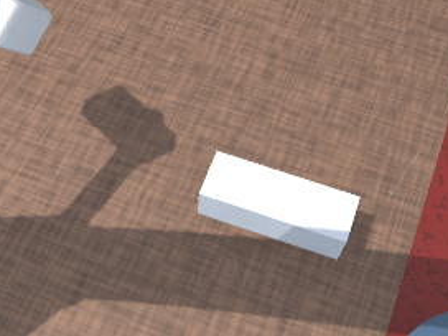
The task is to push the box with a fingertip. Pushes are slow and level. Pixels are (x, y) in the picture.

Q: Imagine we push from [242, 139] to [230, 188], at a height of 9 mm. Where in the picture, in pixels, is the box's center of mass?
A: [276, 205]

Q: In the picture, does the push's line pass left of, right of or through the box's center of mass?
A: Left of it

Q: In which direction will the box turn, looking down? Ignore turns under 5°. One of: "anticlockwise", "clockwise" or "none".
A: anticlockwise
